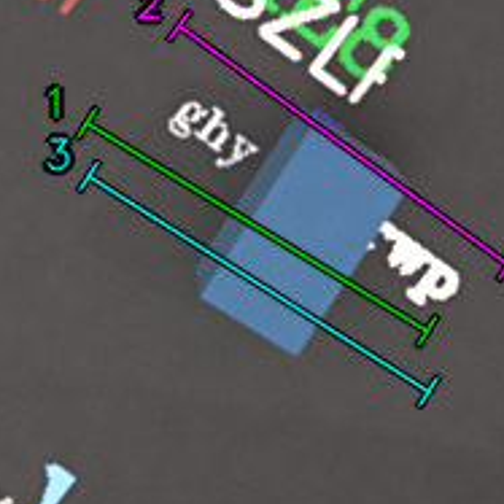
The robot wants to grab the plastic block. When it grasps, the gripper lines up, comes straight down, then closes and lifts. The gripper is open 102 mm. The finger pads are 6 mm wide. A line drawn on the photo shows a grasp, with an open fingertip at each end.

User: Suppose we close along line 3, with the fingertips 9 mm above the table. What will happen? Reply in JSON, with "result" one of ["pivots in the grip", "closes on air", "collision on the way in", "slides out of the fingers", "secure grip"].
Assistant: {"result": "secure grip"}
